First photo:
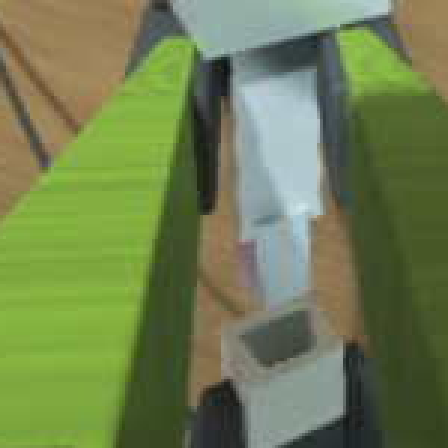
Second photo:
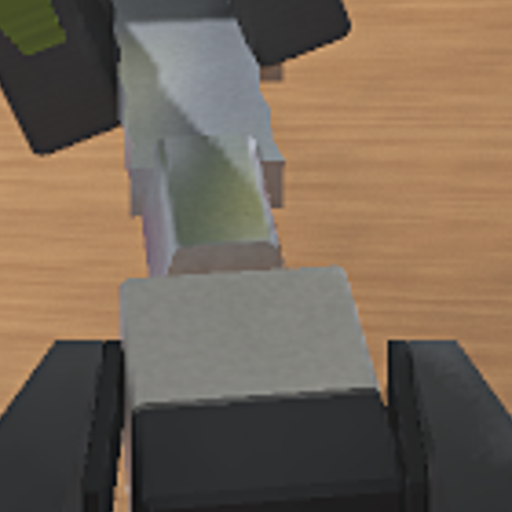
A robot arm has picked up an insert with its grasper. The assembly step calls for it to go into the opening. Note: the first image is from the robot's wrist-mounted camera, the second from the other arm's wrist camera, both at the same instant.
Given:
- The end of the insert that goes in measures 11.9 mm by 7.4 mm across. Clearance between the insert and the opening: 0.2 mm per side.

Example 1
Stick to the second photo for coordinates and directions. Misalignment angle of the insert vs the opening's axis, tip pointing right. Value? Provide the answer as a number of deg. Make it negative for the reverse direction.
0
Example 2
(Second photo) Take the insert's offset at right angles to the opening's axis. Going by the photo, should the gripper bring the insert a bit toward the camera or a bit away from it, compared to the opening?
A bit toward the camera, 1.5 mm.
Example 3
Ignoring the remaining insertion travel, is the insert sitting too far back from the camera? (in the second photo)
Yes.
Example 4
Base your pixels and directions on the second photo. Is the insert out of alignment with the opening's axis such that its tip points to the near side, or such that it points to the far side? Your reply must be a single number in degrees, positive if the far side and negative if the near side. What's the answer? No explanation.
0
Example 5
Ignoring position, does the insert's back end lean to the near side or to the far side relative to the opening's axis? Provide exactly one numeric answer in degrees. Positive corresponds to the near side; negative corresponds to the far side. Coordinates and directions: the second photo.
0
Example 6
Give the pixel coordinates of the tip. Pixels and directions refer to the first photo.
(278,284)
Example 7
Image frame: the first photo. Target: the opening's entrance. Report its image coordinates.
(280,336)
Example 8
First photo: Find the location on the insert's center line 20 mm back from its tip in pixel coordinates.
(274,184)
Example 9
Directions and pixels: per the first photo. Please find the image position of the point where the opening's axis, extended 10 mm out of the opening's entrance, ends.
(278,289)
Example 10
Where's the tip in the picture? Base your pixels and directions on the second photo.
(224,279)
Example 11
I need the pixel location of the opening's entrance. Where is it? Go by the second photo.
(231,339)
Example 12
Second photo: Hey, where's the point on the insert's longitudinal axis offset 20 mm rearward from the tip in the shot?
(200,149)
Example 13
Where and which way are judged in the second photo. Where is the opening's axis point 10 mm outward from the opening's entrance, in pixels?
(217,262)
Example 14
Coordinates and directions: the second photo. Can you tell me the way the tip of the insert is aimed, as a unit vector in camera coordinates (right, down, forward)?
[0.13, 0.37, -0.92]
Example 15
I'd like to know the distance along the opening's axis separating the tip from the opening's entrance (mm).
9.5
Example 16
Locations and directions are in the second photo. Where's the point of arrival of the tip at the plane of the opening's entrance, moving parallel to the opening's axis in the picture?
(238,353)
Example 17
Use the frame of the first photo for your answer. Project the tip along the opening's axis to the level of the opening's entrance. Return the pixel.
(280,328)
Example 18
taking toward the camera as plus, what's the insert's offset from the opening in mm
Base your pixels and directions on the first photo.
-1.5 mm
